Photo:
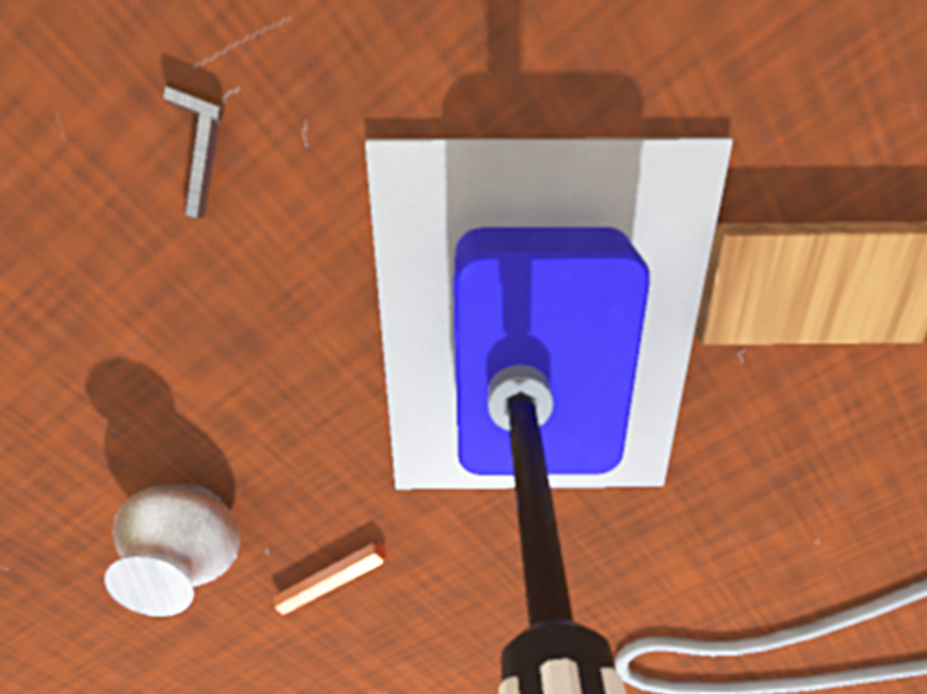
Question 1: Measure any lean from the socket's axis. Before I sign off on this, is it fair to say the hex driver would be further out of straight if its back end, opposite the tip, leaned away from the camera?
Yes

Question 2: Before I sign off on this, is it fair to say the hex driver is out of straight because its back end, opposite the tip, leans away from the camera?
Yes

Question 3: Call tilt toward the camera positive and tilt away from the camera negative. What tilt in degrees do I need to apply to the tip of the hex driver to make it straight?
-5.7°

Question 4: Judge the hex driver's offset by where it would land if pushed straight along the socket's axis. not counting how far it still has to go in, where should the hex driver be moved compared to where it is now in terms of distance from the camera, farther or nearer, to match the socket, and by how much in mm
farther, 2.6 mm
